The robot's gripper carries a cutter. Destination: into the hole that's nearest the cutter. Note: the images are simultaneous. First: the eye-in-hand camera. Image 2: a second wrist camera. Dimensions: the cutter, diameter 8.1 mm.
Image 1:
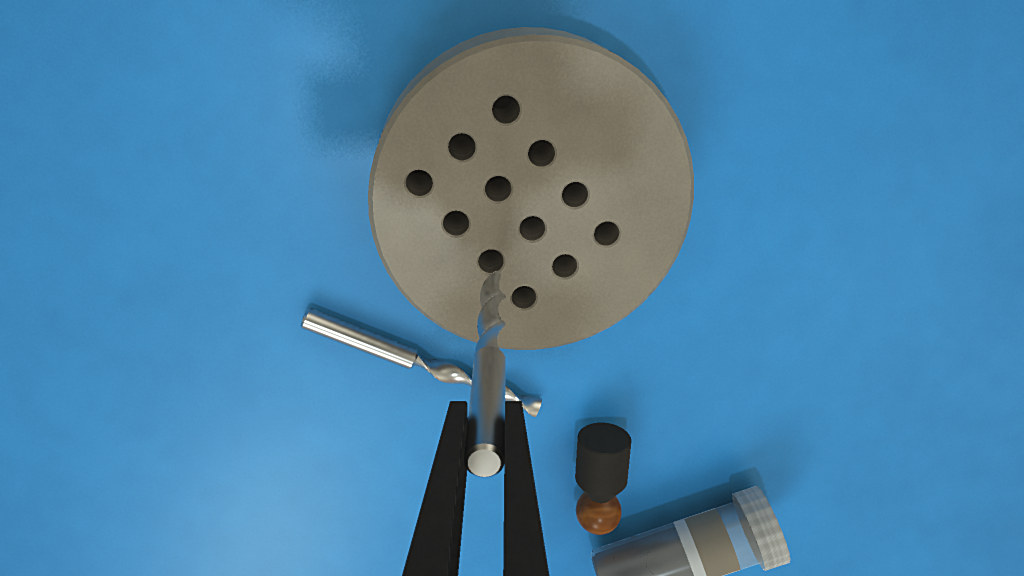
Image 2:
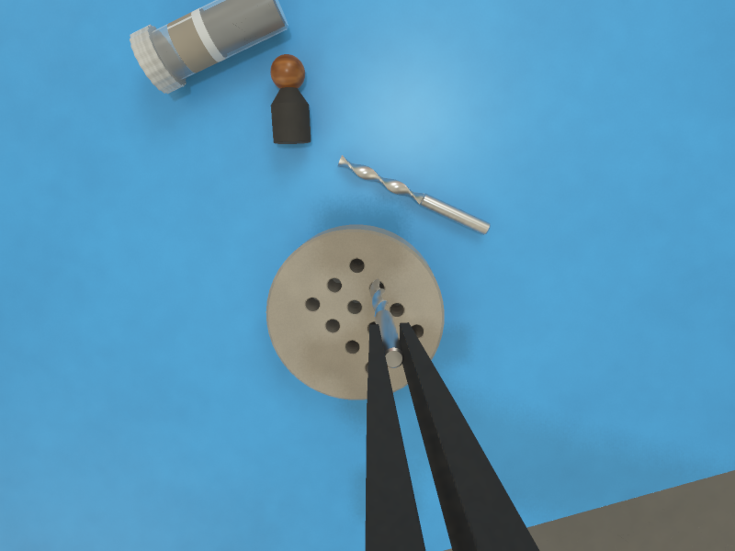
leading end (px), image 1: (493, 281)
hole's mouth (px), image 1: (491, 261)
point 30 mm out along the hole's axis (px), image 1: (497, 301)
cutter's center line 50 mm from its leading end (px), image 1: (490, 352)
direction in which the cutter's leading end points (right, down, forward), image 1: [0.00, -0.38, 0.93]
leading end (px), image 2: (375, 285)
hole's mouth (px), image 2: (377, 288)
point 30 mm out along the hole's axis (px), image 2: (376, 302)
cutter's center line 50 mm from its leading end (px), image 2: (383, 315)
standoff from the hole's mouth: 7.6 mm
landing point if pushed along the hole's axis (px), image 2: (376, 282)
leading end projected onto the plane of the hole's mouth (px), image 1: (492, 271)

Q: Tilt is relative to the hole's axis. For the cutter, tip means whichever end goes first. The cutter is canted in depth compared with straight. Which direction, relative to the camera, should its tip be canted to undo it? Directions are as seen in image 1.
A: Toward the camera

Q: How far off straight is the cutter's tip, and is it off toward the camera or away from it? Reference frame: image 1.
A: 3°, away from the camera

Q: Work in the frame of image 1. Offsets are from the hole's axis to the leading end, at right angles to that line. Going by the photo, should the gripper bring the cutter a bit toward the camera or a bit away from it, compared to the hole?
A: A bit toward the camera, 3.6 mm.

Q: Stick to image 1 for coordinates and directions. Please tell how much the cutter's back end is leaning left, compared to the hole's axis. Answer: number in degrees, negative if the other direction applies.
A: +4

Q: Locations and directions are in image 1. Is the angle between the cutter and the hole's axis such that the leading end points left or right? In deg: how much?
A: right, 4°

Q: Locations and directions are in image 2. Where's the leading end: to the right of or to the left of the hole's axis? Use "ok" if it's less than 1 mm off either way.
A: ok

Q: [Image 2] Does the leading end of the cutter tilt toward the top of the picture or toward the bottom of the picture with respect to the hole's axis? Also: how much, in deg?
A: up, 2°

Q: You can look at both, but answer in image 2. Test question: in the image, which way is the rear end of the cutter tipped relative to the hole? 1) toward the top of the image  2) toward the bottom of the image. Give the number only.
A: 2
